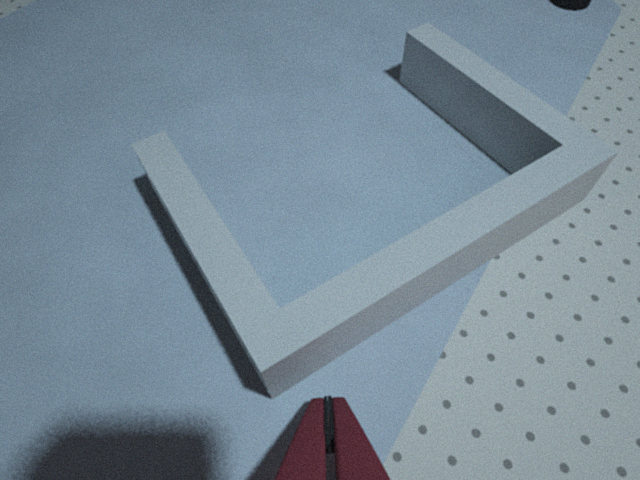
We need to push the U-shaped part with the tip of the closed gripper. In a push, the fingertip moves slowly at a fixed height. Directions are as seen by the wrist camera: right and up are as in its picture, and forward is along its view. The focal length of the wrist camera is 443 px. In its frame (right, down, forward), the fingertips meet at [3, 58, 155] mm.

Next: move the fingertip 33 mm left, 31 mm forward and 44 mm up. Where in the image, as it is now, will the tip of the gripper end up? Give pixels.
[249, 271]

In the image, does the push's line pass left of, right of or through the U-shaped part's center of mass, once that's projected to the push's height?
Left of it

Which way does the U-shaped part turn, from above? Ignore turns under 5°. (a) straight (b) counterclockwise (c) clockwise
c
